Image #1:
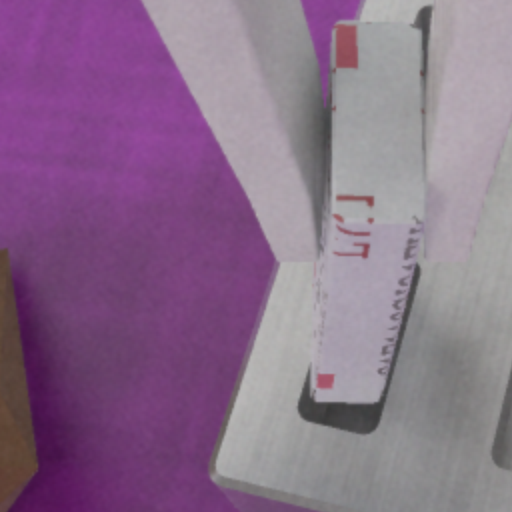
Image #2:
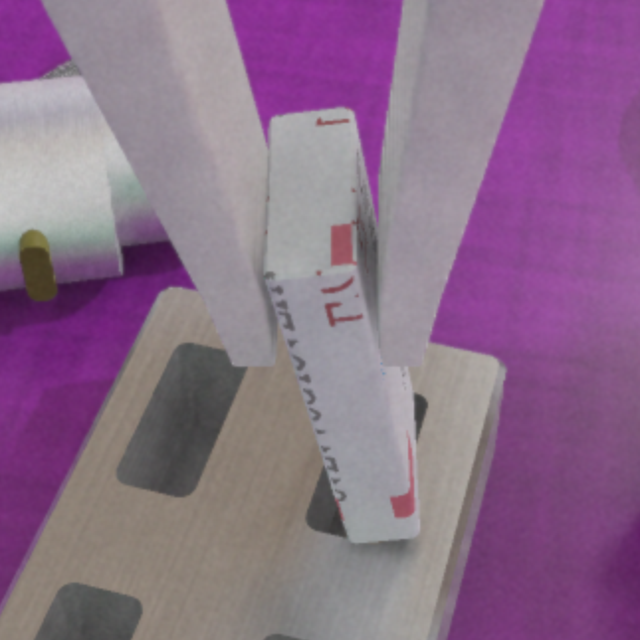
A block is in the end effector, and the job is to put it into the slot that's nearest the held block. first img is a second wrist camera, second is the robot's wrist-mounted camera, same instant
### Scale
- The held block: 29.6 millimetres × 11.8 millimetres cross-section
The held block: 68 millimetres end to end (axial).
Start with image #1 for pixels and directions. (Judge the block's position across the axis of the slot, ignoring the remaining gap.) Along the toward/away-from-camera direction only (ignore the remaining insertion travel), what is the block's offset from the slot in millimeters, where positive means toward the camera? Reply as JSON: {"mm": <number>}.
{"mm": -3.1}
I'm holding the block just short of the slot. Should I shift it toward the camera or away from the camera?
I should shift it toward the camera.
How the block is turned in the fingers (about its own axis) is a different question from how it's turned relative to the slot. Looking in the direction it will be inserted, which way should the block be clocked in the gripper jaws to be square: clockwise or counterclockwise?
Clockwise
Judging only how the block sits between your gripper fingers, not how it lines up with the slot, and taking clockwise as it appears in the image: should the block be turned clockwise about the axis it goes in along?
Yes
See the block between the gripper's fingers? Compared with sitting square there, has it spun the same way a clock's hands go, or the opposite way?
It has spun the opposite way to a clock's hands, by 2.1°.
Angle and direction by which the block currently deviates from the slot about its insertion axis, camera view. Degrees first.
16.2° counterclockwise
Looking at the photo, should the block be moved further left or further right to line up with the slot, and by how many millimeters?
Further right, 1.3 mm
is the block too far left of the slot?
yes
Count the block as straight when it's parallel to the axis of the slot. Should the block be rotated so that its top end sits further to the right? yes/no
no
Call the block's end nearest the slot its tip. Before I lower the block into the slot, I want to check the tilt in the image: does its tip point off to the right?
No
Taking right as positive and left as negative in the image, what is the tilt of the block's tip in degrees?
-9.9°
